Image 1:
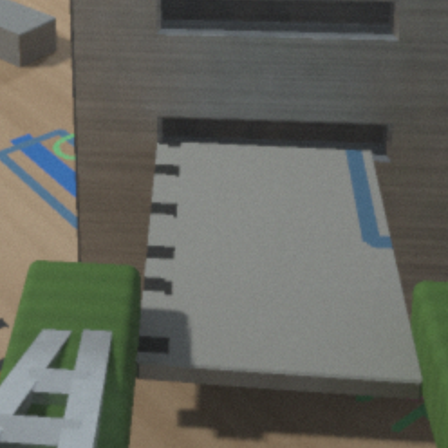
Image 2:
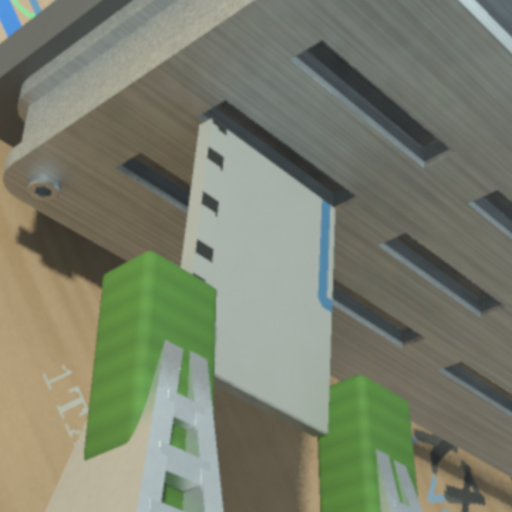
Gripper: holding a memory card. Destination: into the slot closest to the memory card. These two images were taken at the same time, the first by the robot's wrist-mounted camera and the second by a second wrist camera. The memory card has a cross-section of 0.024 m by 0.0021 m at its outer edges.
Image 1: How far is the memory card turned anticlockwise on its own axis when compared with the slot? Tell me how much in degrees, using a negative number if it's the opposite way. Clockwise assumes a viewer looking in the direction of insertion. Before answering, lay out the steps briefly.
Across its leading end, its midline runs from [157, 147] to [369, 157]
Matched to the slot, that would run from [157, 148] to [370, 157]
So it's rolled about 0°
Answer: 0
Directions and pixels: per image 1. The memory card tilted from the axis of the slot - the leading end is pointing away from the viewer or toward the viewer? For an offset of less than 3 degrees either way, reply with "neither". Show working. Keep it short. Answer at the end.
Leading end at [262, 152]
30 mm back along its center line: [275, 362]
If it were straight, that would be at [278, 342]
The difference has a component of 21.1 px away from the viewer
At about 9.74 px/mm, that's 21.1 / 9.74 = 2.2 mm
Its tail end leans asin(2.2 / 30) = 4° that way, so its leading end points toward the viewer
Answer: toward
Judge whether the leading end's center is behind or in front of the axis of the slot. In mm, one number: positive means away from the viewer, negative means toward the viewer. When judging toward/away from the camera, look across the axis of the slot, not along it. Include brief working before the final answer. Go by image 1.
Image 1: leading end at [262, 152], slot at [273, 138]
Image 2: leading end at [270, 167], slot at [282, 160]
Let g be the gap along the axis, d the offset away from image 1's camera, and s the offset to the right in image 1
s ≈ -1.4 mm
In image 1 it looks 1.5 mm out along the axis: 0.51 g + 0.86 d + 0.01 s = 1.5
In image 2 it looks 0.9 mm out along the axis: 0.77 g + 0.46 d + 0.43 s = 0.9
Solving: g = 1.4 mm, d = 0.9 mm
Answer: +0.9
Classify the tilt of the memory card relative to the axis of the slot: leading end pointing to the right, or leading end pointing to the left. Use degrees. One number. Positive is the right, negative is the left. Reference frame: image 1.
+1
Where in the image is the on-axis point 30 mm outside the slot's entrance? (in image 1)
[293, 321]
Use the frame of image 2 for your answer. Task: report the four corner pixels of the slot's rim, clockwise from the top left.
[202, 117], [225, 103], [355, 199], [333, 210]
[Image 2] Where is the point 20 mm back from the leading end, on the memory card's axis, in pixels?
[259, 304]
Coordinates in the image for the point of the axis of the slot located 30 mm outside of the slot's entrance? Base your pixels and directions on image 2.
[283, 368]
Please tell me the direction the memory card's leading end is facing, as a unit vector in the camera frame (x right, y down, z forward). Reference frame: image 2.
[0.08, -0.81, 0.59]
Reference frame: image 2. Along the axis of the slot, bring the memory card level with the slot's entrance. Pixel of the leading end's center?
[270, 158]
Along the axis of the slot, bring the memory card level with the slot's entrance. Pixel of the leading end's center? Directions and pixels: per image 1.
[262, 145]
